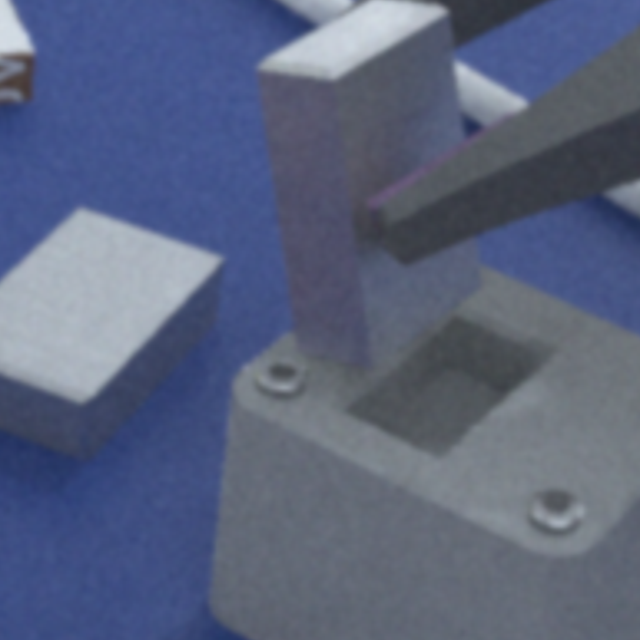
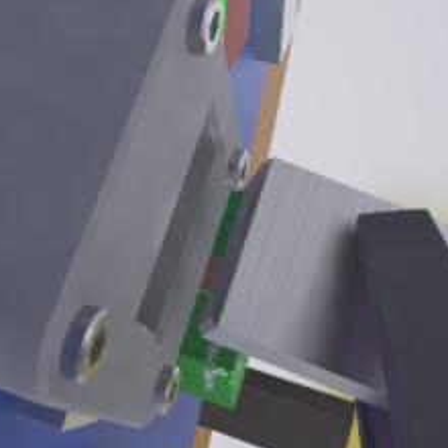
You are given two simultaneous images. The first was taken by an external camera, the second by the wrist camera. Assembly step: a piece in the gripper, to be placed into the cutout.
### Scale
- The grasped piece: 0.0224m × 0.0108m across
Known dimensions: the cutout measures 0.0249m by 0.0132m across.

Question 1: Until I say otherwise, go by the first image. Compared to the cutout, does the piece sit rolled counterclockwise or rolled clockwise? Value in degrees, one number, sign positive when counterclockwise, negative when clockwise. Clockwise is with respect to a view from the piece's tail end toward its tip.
-2
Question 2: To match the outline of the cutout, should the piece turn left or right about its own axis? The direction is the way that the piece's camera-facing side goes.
Right
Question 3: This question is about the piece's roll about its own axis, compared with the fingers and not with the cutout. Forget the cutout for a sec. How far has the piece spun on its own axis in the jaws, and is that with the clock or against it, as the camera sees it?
22 degrees against the clock
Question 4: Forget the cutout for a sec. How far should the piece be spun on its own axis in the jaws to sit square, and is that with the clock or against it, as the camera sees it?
22 degrees with the clock
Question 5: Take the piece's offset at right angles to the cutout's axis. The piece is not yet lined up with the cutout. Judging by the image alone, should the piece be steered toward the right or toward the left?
Toward the right
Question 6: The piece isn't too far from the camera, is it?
Yes, it is.
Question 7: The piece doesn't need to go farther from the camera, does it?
No, it doesn't.
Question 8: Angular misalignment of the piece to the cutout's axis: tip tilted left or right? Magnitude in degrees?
14 degrees right
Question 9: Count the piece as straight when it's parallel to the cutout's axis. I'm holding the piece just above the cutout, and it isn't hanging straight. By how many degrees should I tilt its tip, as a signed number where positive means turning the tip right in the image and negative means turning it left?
-14°
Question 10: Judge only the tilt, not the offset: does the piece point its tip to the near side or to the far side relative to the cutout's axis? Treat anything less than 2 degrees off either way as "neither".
Near side
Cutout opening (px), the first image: (449, 377)
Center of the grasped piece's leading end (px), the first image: (392, 326)
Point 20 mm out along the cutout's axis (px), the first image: (470, 237)
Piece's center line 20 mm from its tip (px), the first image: (371, 170)
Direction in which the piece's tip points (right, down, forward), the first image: [0.10, 0.95, 0.29]
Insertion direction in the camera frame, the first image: [-0.14, 0.89, 0.44]
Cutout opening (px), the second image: (186, 226)
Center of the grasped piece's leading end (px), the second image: (230, 244)
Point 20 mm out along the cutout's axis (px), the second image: (356, 273)
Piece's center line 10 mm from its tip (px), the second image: (304, 273)
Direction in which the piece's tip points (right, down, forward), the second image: [-0.93, -0.36, 0.03]
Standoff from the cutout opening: 4 mm
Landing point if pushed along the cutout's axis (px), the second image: (198, 235)
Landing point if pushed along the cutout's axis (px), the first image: (388, 356)
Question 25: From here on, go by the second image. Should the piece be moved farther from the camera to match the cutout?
No
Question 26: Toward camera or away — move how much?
8 mm toward the camera.
